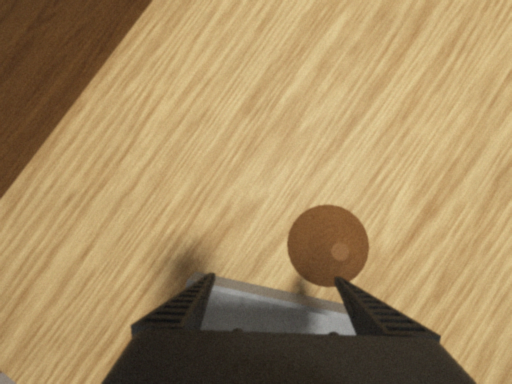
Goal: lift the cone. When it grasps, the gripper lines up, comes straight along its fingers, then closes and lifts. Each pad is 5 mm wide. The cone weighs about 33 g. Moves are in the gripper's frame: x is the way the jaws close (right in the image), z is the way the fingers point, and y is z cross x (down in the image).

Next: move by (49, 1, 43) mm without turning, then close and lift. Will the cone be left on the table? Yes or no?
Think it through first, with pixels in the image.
Open fingertips: (285, 251) and (378, 253)
Their height above the table: 21 mm
Way in: clear.
The fingers overlap it by 12 mm from their tips.
They meet a corner or a slope.
That's too steep for friction to hold.
Answer: Yes

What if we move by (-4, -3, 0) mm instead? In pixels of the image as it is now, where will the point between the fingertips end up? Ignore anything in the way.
(268, 274)

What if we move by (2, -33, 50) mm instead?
(275, 207)

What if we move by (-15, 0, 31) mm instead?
(253, 254)

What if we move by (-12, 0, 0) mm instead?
(256, 277)
